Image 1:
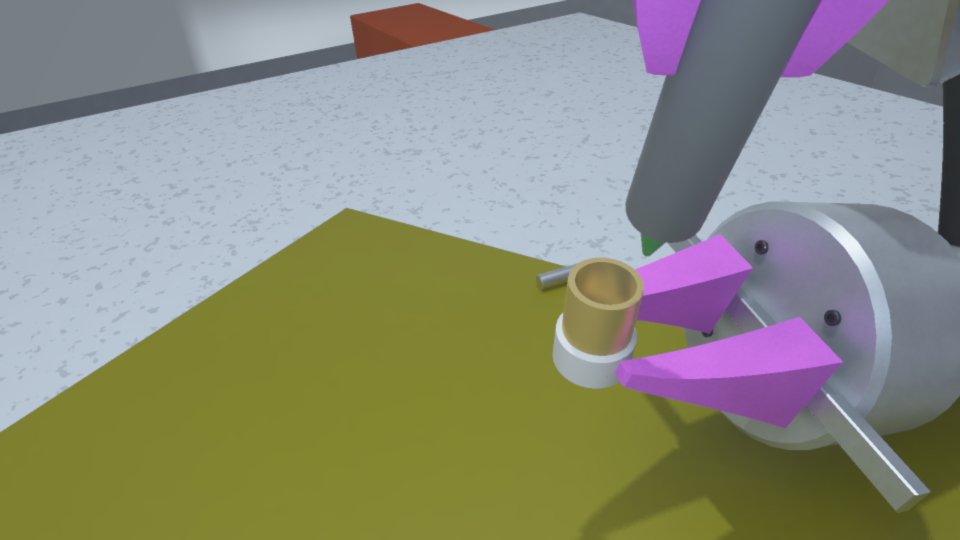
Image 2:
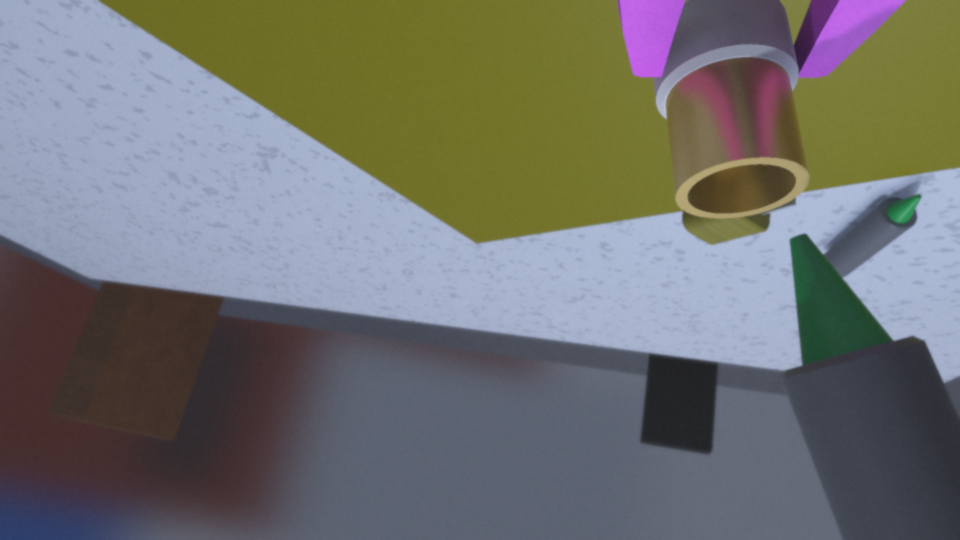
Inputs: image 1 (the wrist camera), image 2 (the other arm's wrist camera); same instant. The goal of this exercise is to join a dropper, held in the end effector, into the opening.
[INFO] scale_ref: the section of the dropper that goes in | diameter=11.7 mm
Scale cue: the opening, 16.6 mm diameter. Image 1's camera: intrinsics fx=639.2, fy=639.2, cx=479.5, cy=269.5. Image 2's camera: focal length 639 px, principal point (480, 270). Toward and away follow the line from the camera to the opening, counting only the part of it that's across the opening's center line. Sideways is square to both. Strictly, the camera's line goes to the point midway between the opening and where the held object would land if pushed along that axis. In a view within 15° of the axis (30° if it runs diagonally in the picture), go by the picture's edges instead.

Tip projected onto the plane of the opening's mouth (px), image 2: (784, 165)
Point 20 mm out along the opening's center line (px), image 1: (617, 224)
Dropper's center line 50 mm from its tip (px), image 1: (705, 111)
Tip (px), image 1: (646, 252)
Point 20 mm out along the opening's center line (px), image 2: (758, 307)
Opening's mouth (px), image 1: (605, 282)
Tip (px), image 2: (797, 236)
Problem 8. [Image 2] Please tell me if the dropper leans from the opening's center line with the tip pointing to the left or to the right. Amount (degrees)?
Left, 11 deg
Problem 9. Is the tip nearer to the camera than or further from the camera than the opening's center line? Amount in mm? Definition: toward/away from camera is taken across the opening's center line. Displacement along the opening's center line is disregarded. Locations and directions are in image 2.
Nearer, 5.4 mm
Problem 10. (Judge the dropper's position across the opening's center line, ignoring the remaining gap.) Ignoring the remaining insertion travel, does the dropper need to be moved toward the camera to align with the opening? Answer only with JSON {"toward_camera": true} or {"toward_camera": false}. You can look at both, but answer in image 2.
{"toward_camera": false}
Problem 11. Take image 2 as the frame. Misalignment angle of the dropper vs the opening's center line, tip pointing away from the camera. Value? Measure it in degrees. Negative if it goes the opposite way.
-12
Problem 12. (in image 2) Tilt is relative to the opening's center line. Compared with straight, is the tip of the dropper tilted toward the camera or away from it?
The tip is tilted 12° toward the camera.
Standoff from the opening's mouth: 11.8 mm
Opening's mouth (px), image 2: (740, 190)
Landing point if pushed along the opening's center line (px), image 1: (638, 285)
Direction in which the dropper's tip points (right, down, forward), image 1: [0.00, 0.51, 0.86]
